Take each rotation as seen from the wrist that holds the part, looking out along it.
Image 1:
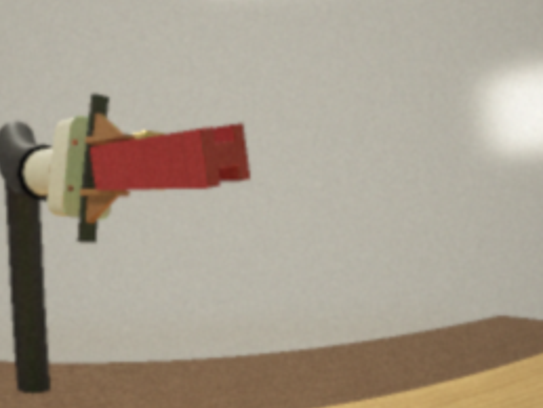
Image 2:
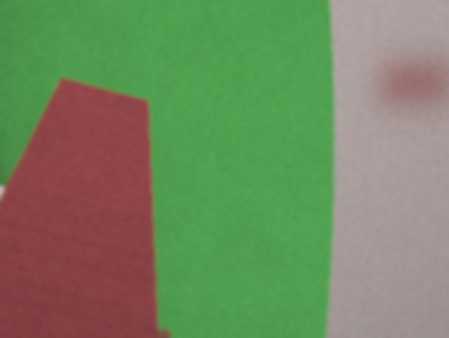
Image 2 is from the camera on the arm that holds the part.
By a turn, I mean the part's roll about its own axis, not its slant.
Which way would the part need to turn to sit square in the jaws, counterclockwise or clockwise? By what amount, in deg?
counterclockwise, 15°
